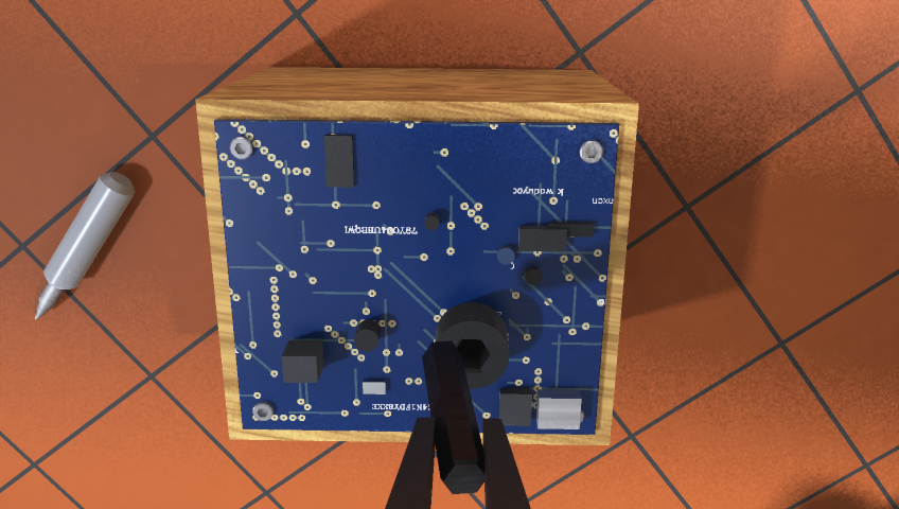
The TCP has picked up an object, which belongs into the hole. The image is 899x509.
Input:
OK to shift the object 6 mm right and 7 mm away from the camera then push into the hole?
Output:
Not yet. Swing the object's tail end 7.7 degrees left and 6.3 degrees towards the camera, pivoting on its tip. Then make that move, and push it straight in.

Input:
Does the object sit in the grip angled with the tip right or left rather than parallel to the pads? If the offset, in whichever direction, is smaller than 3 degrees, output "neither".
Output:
Left
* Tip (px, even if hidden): (441, 354)
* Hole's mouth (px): (471, 355)
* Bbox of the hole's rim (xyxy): [454, 340, 489, 370]
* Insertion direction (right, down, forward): [0.02, -0.33, 0.94]
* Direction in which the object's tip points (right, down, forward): [-0.11, -0.43, 0.90]
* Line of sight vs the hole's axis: 26.6 degrees
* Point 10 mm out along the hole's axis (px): (472, 378)
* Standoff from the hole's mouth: 14 mm
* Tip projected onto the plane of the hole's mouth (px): (443, 325)
